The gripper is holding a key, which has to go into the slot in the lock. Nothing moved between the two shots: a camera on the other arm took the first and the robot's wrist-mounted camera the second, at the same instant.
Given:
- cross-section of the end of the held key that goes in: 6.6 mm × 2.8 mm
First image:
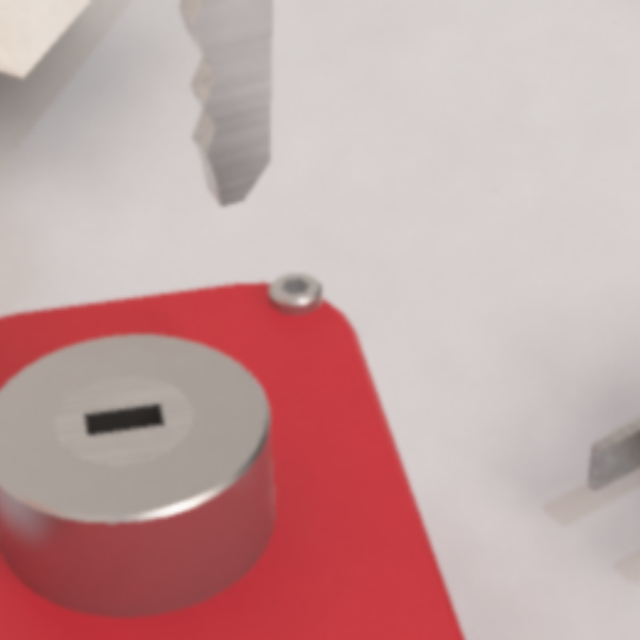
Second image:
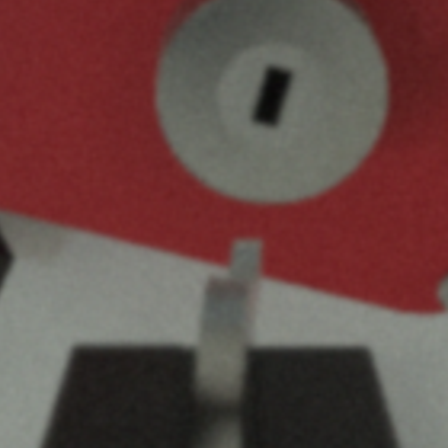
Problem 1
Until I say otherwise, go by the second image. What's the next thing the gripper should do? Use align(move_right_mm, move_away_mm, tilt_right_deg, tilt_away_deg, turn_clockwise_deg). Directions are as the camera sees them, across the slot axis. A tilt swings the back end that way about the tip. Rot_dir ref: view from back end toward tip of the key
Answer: align(4.4, -9.5, 5, 0, 15)
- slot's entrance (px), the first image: [124, 419]
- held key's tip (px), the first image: [225, 194]
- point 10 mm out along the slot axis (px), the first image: [112, 329]
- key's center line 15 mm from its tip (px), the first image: [224, 24]
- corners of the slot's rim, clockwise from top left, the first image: [83, 414], [160, 403], [165, 425], [87, 436]
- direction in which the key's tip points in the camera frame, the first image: [0.00, 0.64, 0.77]
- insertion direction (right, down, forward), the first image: [0.05, 0.69, 0.72]
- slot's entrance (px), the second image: [272, 96]
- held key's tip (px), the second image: [248, 248]
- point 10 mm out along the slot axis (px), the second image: [276, 123]
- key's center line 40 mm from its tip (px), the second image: [220, 430]
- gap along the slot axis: 21.8 mm
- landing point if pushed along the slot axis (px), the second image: [242, 179]
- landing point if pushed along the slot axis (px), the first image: [239, 406]

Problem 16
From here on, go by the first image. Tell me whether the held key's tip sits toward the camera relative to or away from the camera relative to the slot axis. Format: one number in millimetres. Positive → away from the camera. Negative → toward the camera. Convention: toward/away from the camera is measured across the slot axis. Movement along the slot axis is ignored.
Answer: 0.3

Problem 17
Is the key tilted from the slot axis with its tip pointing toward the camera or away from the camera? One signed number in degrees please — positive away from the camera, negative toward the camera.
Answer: 4.6
